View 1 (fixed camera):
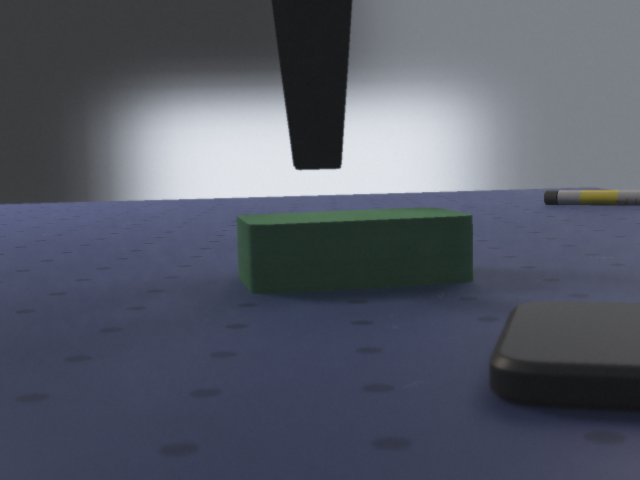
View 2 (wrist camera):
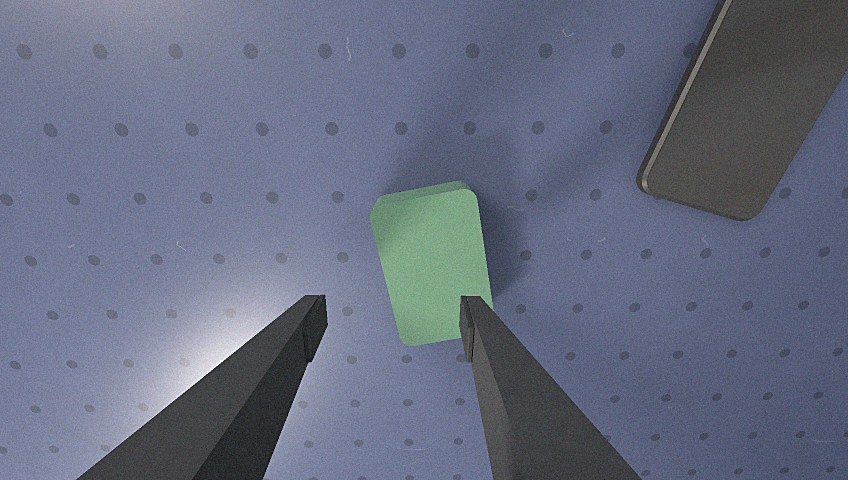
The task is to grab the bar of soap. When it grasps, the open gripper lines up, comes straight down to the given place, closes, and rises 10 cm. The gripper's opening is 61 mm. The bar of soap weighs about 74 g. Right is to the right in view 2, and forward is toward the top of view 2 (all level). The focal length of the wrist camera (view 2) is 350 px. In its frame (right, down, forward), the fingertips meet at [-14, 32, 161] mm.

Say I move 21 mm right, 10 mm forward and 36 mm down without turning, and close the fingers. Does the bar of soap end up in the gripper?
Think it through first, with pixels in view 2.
Open fingertips: [379, 260] and [490, 261]
Their height above the table: 5 mm
Way in: clear.
The fingers overlap it by 18 mm from their tips.
Width at the pads: 54 mm
Once gripped, the pads press on it about 10° from head-on.
Weight: about 74 g
Center of mass: [434, 264], 1 mm horizontally from the middle of where it's gripped
The pads can hold that.
Answer: Yes.
